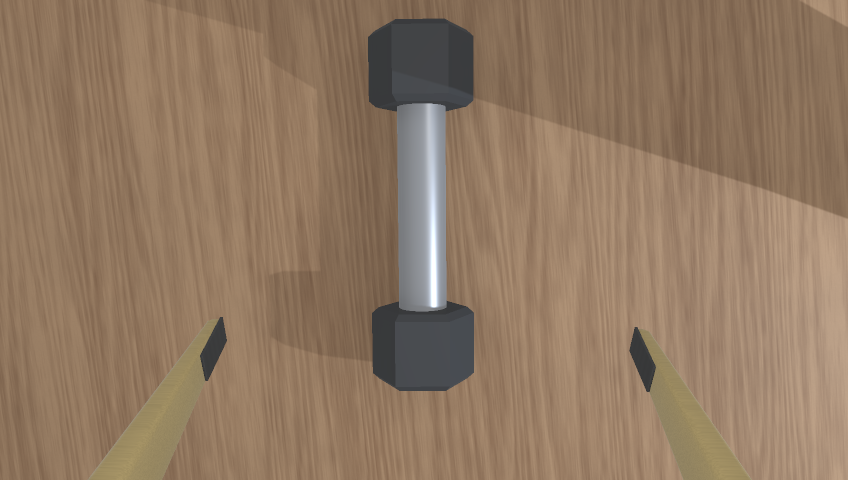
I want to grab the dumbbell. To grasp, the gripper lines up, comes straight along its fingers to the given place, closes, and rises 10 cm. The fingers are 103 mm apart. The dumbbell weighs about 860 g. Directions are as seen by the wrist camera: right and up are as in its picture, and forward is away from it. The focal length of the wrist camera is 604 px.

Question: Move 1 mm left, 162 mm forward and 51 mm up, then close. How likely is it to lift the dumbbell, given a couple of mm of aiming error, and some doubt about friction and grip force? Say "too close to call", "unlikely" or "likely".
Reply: likely

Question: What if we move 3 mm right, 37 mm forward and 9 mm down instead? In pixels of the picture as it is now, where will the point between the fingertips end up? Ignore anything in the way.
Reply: (435, 344)

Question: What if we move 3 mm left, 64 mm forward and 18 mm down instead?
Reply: (417, 355)

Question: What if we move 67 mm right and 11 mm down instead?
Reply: (691, 378)
